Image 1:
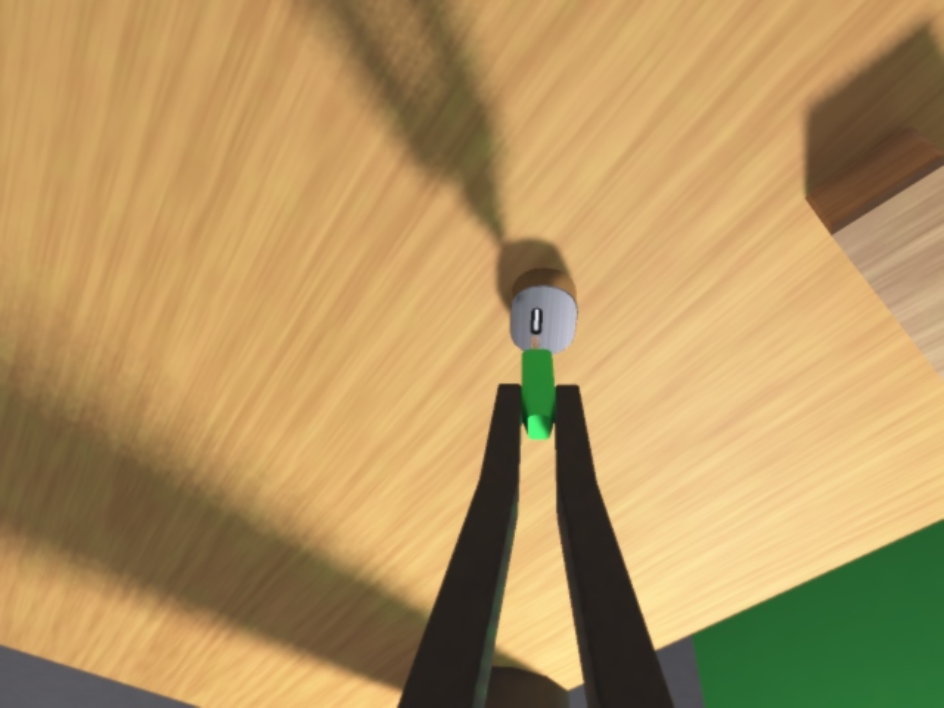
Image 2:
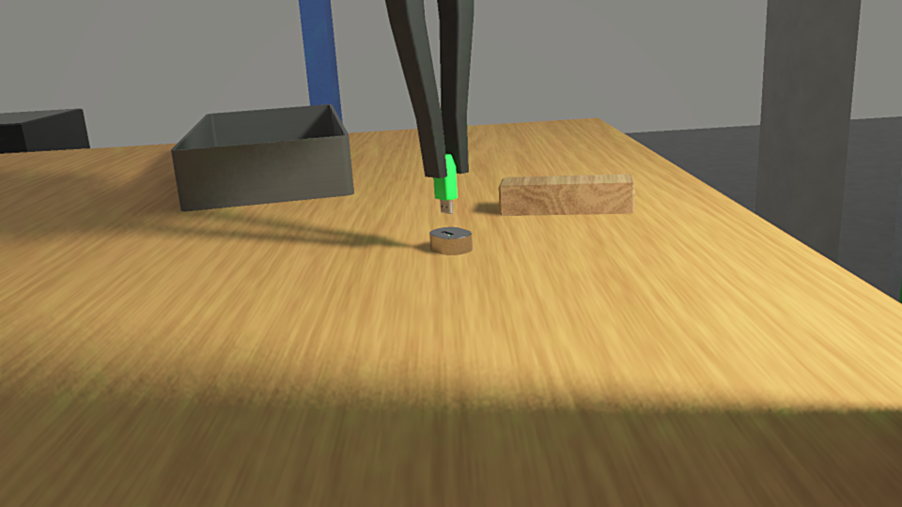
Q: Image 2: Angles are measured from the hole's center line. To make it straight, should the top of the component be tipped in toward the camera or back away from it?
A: It should be tipped 3 degrees in toward the camera.
